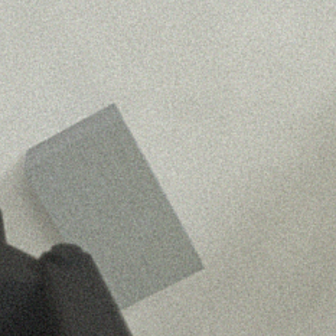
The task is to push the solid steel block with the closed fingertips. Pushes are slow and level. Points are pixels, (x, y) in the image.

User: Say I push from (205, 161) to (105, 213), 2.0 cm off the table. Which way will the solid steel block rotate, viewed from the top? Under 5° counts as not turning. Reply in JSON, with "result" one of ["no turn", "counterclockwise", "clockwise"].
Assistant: {"result": "no turn"}

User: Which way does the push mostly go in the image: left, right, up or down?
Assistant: left
